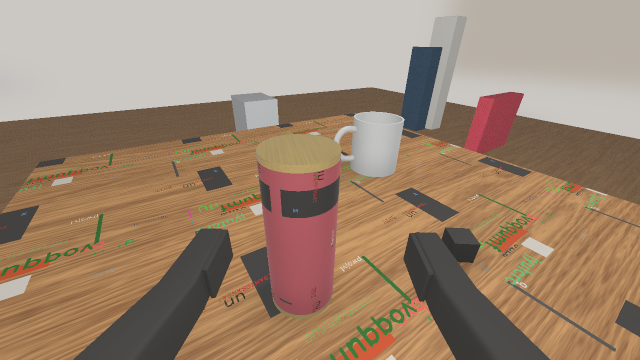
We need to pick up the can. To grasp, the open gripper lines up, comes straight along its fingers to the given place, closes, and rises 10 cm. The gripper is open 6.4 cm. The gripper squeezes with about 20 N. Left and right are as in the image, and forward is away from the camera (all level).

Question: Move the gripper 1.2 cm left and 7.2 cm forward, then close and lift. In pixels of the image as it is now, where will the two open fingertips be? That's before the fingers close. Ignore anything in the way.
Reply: (247, 161) and (351, 163)

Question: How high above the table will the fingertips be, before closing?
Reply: 12.7 cm

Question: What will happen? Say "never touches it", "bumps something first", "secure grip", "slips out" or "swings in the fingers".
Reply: secure grip
